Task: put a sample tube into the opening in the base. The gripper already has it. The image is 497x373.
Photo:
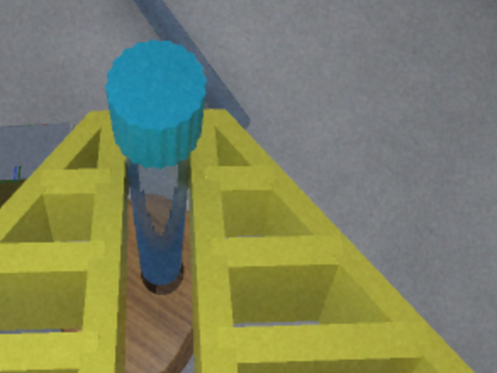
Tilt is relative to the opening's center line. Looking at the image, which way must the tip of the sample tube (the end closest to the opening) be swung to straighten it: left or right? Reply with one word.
right
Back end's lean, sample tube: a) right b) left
a
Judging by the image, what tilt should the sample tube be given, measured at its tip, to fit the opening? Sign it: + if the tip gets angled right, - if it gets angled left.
5°
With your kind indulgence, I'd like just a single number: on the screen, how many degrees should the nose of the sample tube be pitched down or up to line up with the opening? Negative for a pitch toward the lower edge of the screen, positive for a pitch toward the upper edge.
+3°
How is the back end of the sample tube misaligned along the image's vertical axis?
Tilted up
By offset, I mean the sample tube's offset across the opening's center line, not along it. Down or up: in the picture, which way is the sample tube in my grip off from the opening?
down
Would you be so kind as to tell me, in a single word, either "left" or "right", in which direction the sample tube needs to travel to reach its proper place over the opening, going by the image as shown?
left
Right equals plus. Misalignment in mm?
2.8 mm
